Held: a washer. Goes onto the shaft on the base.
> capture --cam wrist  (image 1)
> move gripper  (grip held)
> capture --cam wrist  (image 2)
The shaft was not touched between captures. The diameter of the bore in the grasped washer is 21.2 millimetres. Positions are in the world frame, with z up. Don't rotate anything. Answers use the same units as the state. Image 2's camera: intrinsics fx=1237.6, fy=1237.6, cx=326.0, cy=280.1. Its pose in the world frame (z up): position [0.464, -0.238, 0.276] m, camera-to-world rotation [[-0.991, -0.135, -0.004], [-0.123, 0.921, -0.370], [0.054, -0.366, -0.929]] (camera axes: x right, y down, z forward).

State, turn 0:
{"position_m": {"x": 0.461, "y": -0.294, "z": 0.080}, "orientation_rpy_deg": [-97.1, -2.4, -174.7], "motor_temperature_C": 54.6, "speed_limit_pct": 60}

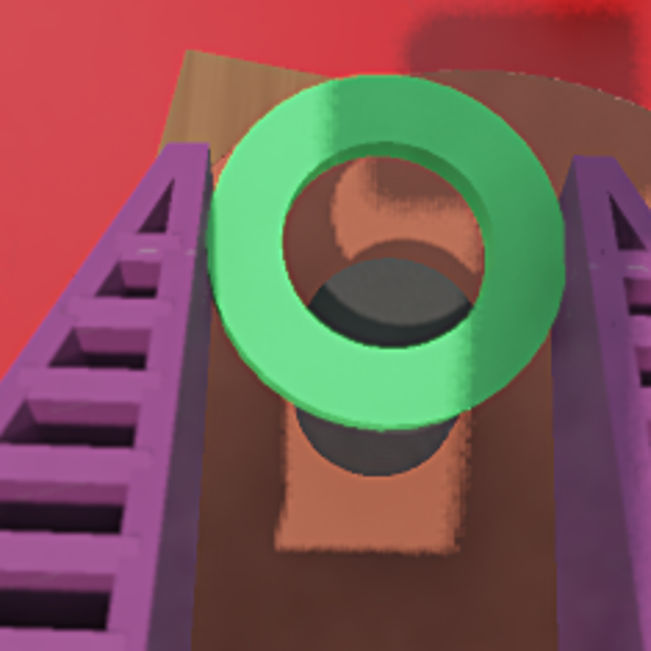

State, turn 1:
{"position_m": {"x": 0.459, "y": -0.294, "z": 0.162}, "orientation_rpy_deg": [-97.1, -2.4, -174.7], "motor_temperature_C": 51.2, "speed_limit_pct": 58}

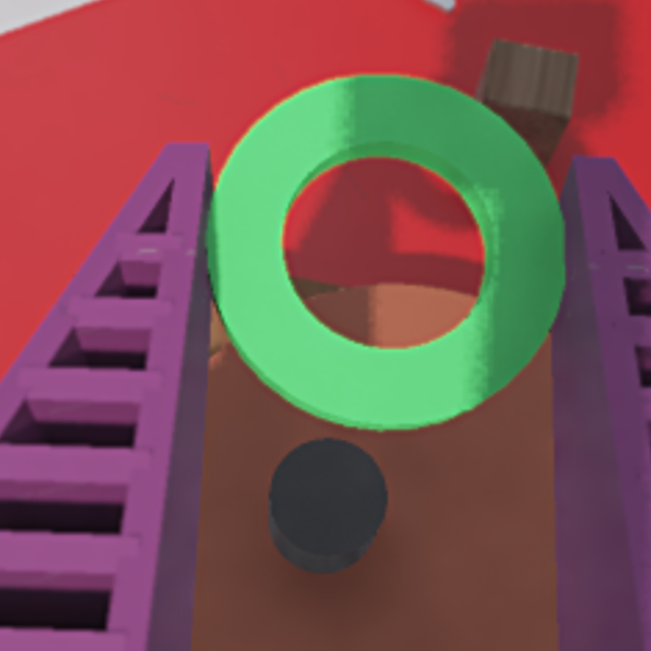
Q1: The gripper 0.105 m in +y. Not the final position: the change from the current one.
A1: {"x": 0.000, "y": 0.105, "z": 0.000}

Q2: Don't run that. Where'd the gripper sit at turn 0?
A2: {"x": 0.461, "y": -0.294, "z": 0.080}

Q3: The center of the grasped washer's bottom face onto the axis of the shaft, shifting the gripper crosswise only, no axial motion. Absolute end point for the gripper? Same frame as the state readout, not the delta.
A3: {"x": 0.459, "y": -0.288, "z": 0.162}
